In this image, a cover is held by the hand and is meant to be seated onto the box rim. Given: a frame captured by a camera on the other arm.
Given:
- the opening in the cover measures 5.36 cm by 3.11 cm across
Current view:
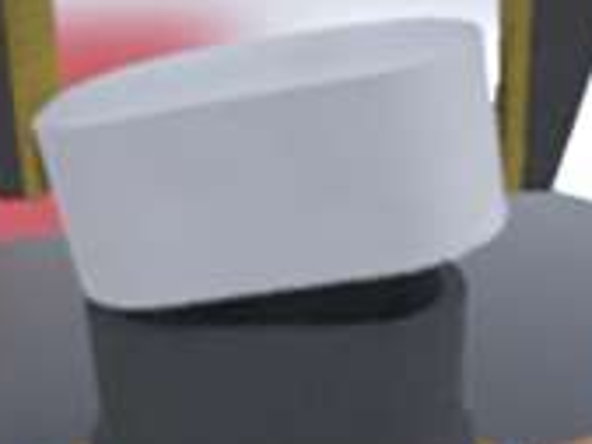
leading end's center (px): [290, 236]
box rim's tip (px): [274, 282]
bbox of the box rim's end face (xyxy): [85, 241, 467, 333]
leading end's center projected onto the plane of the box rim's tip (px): [292, 290]
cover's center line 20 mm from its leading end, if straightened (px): [285, 87]
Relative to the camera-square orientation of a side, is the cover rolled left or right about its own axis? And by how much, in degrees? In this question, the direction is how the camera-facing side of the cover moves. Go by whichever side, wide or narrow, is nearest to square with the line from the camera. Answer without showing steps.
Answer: left, 11°
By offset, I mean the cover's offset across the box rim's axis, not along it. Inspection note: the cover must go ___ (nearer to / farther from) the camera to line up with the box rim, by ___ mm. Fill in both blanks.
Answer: Farther from, 3 mm
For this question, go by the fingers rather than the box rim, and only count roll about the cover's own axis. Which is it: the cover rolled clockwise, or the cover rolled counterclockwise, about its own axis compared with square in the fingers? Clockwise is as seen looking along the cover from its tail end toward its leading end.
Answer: clockwise
